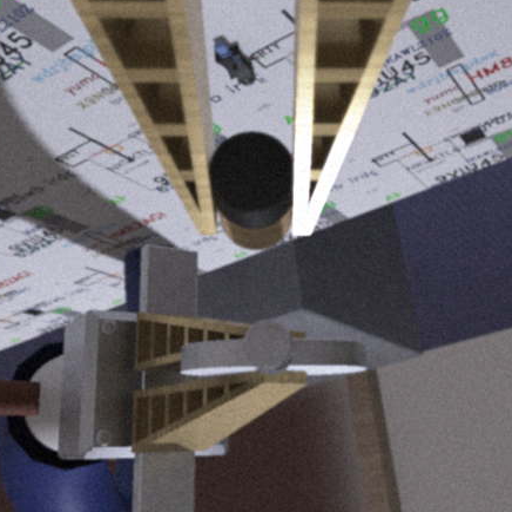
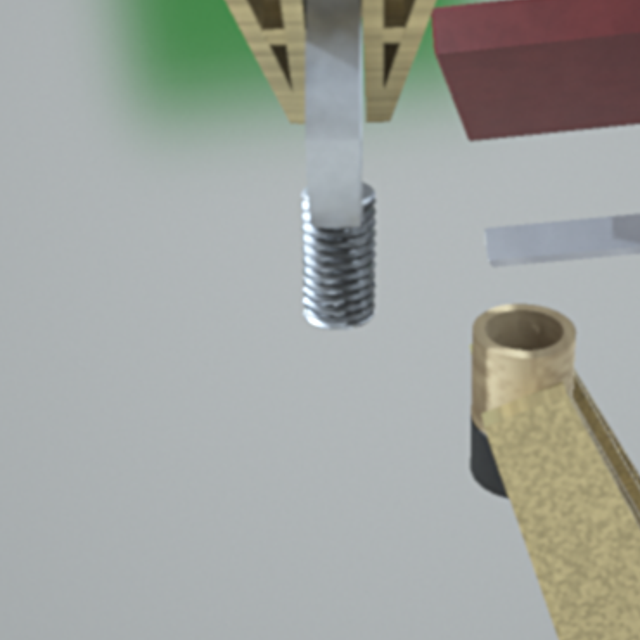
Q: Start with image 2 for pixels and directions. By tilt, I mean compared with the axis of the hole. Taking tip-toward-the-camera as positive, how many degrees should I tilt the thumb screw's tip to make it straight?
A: -2 degrees
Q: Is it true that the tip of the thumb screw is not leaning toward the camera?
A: No
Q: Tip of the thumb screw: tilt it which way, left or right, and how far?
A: 2° to the right
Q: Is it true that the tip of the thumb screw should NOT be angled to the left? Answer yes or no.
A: yes
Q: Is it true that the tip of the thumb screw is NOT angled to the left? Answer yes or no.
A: no
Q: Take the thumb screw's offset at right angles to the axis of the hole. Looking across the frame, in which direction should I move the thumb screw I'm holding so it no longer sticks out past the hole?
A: To the right.
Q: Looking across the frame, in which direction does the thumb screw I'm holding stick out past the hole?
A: To the left.
